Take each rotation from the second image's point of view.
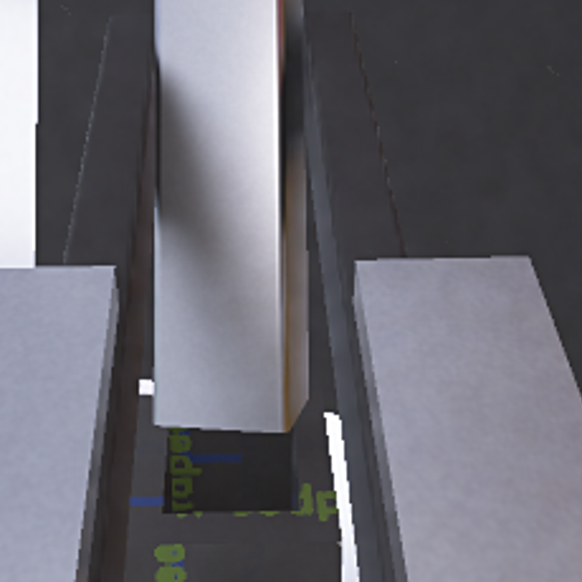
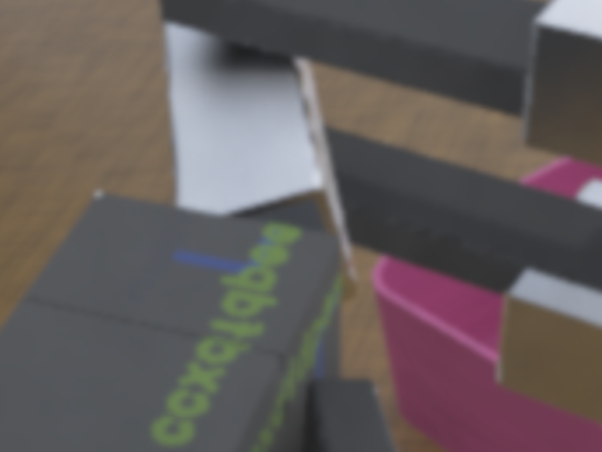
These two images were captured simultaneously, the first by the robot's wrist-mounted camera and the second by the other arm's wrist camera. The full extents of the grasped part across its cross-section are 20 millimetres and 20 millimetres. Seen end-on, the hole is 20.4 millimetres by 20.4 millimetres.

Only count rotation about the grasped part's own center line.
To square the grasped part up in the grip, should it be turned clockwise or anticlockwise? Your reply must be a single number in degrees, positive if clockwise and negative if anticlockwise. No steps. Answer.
13
